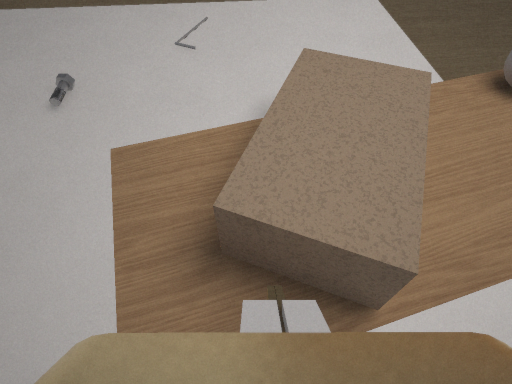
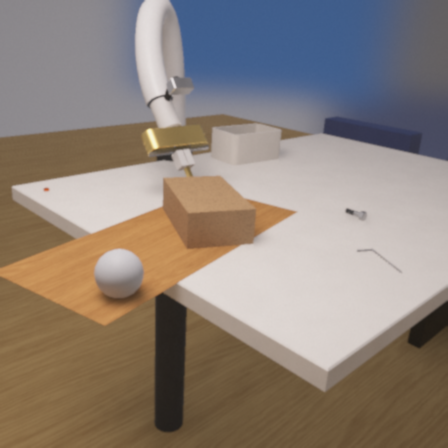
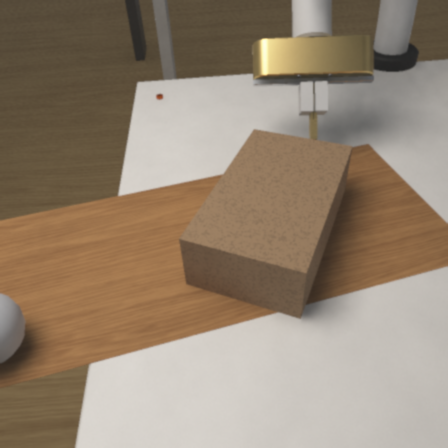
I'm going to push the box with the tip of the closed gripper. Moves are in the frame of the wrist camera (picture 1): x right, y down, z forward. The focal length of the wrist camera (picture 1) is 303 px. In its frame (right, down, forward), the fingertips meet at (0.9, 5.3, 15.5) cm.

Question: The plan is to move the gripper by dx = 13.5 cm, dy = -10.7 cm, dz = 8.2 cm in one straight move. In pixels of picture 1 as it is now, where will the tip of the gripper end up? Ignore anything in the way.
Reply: (440, 122)

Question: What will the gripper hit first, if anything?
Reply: The box
